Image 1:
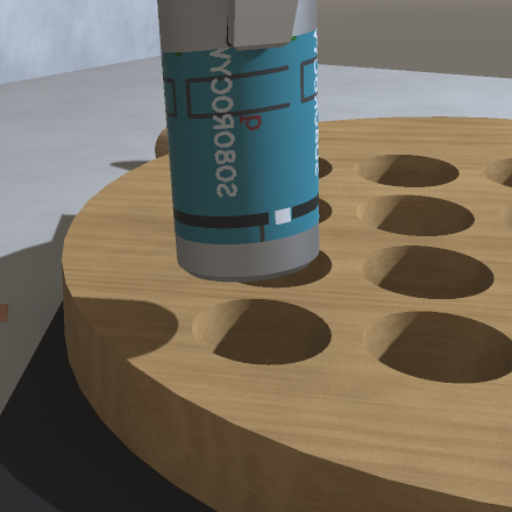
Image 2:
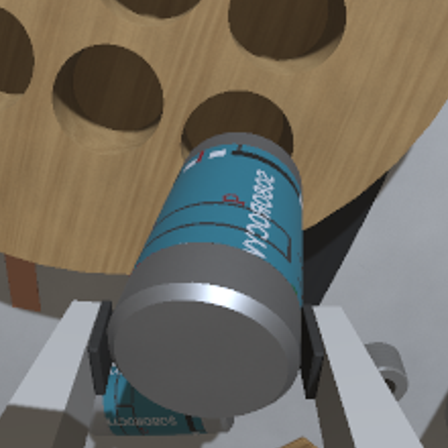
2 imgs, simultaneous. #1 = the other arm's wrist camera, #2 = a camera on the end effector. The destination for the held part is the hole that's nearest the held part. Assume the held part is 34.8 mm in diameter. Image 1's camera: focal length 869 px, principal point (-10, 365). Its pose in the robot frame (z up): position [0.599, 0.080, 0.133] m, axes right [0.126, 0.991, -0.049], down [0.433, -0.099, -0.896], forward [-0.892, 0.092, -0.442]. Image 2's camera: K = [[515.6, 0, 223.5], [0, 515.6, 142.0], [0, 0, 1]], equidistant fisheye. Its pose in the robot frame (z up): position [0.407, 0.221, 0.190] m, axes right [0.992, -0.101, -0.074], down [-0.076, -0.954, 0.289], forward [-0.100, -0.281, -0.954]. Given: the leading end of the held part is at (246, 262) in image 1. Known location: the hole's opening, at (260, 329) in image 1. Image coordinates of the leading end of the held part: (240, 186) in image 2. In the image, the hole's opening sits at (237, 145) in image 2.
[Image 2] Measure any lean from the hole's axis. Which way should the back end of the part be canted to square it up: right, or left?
It should be canted right.
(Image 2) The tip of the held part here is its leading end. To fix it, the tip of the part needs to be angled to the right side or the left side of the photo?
It needs to be angled to the left side.
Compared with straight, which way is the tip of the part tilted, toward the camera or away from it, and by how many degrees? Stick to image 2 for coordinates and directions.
Toward the camera, 3°
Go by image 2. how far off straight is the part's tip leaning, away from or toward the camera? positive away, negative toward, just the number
-3°
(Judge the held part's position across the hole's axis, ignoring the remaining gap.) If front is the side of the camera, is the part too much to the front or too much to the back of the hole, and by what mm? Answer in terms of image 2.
Too much to the back, 5.1 mm.
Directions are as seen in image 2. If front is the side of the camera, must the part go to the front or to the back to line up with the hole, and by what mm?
To the front, 5.1 mm.
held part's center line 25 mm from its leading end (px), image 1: (242, 164)
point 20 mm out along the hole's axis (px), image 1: (266, 262)
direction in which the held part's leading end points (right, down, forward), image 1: [0.16, 0.91, 0.38]
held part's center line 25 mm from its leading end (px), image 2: (229, 234)
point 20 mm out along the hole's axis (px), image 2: (240, 169)
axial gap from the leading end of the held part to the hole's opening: 20.5 mm
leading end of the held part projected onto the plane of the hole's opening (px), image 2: (237, 160)
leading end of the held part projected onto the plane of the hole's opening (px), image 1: (241, 331)
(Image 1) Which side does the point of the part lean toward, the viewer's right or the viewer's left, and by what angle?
The viewer's right, 7°
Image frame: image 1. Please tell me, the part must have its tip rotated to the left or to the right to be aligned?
To the left.
